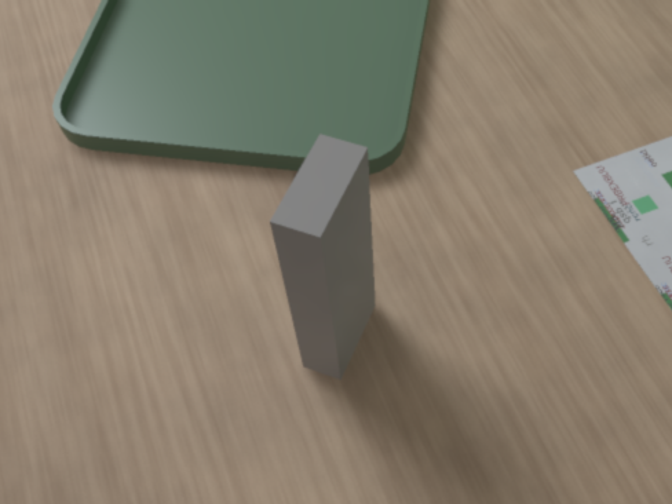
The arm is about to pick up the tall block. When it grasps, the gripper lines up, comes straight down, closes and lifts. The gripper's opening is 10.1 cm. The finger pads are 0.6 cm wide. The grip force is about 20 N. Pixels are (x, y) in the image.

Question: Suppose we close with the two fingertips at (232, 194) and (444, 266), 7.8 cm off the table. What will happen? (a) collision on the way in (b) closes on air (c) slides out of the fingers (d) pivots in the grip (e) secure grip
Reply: e
